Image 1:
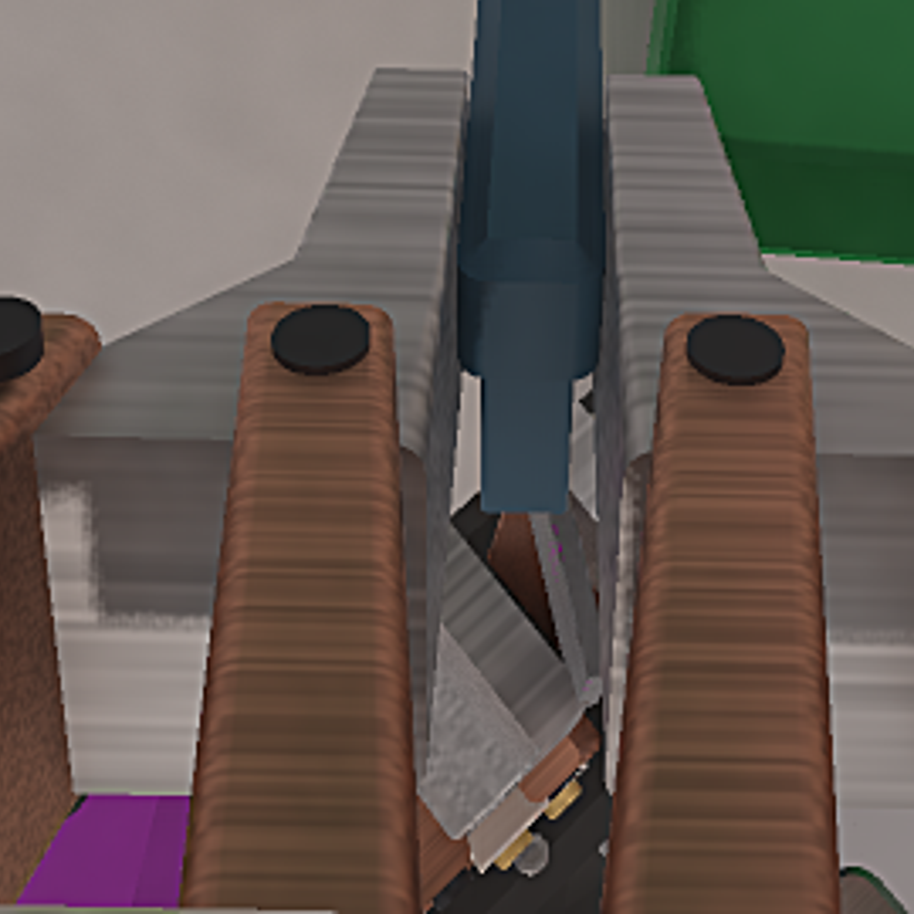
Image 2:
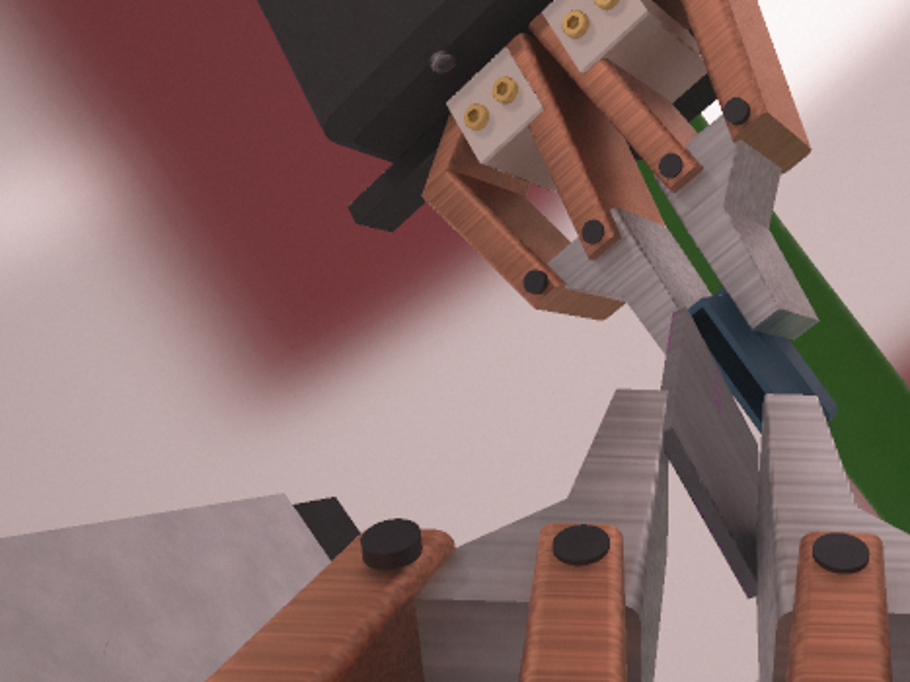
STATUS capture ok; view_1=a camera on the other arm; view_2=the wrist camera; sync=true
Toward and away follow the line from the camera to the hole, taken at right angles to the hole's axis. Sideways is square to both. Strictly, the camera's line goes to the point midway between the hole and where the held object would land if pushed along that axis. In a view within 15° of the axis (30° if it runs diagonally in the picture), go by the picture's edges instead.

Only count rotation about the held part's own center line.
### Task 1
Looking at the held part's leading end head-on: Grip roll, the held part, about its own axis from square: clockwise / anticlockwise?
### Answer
clockwise
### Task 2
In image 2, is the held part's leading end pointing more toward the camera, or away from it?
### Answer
away
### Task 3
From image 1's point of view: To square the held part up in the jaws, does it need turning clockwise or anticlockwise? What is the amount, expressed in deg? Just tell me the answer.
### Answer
anticlockwise, 26.8°
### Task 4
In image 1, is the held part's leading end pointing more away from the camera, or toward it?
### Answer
toward
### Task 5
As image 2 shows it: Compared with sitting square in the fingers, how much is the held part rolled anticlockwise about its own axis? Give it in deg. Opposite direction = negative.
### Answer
26.8
